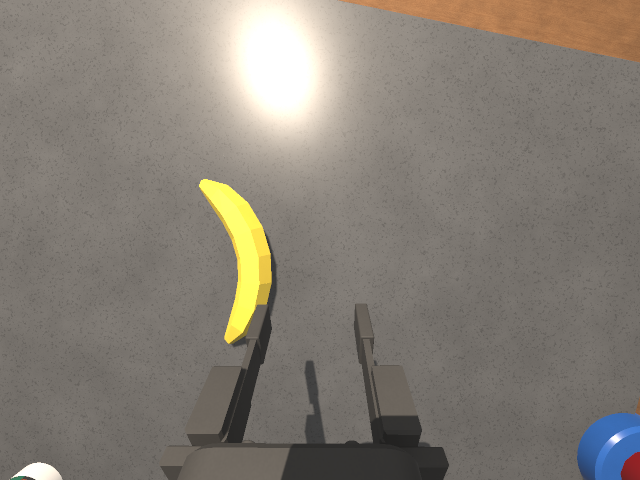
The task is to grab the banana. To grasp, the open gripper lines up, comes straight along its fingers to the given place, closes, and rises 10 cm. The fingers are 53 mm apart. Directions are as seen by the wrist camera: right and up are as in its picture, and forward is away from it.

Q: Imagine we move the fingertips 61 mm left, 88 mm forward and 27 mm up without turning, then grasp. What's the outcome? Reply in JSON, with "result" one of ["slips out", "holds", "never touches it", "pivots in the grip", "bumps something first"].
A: {"result": "holds"}
